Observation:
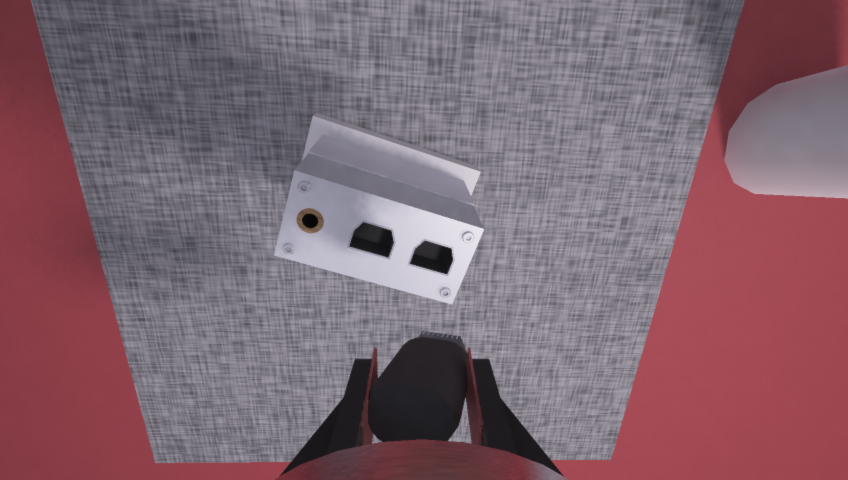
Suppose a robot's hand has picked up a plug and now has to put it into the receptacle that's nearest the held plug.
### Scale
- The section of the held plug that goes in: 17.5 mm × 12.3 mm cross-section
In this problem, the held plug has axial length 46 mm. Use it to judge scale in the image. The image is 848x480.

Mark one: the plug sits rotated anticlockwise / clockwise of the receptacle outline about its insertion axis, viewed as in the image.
anticlockwise

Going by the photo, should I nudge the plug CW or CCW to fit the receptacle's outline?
Nudge it 15° CW.

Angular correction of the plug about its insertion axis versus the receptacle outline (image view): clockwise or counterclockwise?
clockwise

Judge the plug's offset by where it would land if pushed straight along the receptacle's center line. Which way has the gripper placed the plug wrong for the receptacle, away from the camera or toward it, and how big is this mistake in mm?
Away from the camera, 2 mm.

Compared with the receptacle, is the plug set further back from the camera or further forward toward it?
Further back

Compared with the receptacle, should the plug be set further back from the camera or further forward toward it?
Further forward

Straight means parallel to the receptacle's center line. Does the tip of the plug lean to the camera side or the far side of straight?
It leans to the far side, by 21°.

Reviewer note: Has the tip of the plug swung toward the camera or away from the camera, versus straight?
The tip has swung 21° away from the camera.

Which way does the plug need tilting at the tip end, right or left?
Left

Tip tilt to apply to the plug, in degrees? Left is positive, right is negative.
+10°

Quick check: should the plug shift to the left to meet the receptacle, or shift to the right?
It should shift to the right.
